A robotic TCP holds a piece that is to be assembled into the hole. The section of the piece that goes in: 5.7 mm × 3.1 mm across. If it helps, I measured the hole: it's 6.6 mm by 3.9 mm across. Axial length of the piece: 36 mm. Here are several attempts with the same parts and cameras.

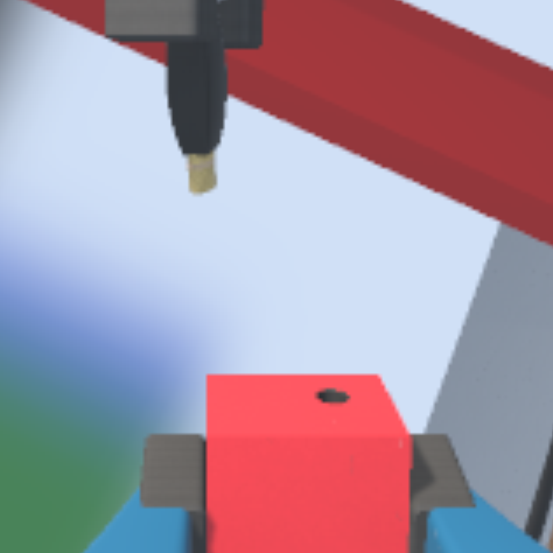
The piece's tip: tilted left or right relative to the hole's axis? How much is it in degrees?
2° right
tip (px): (203, 187)
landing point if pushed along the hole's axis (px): (203, 398)
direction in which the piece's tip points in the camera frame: [0.05, 0.95, 0.32]

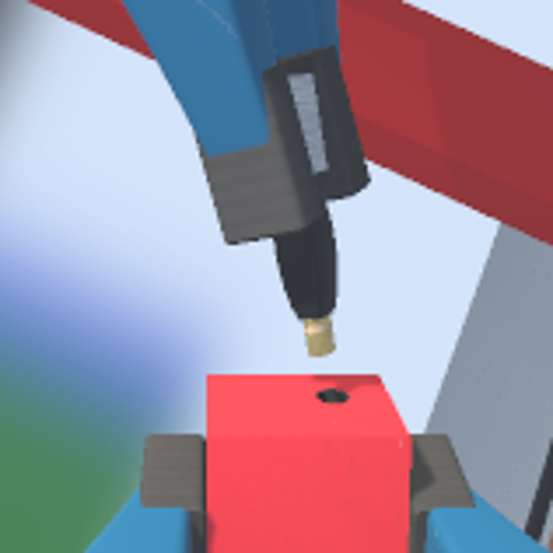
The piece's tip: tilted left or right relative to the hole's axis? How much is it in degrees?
10° right
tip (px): (322, 352)
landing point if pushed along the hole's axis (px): (321, 397)
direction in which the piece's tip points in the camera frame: [0.16, 0.98, 0.08]

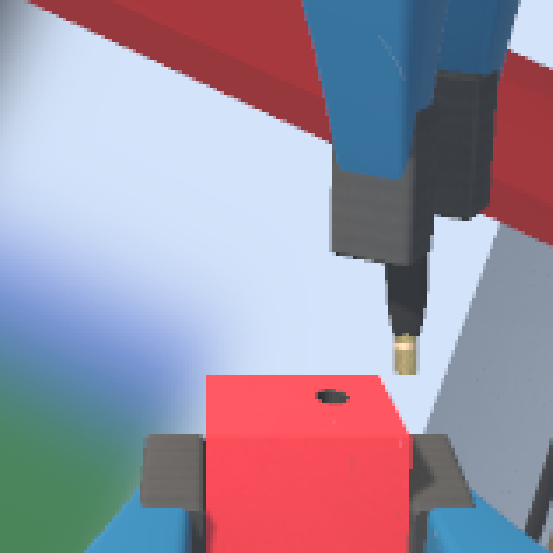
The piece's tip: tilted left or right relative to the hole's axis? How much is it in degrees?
1° right
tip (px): (406, 372)
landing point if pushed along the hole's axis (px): (405, 395)
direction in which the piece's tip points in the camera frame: [-0.01, 1.00, -0.05]

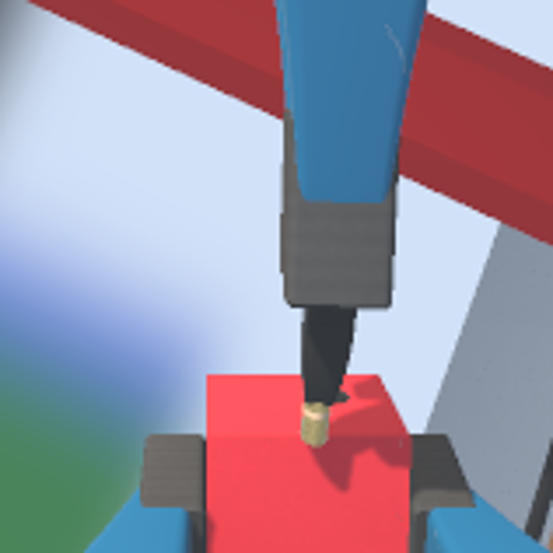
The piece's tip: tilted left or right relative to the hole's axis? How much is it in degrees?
6° left
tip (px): (313, 438)
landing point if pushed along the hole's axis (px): (313, 440)
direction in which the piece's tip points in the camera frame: [-0.11, 0.98, 0.17]
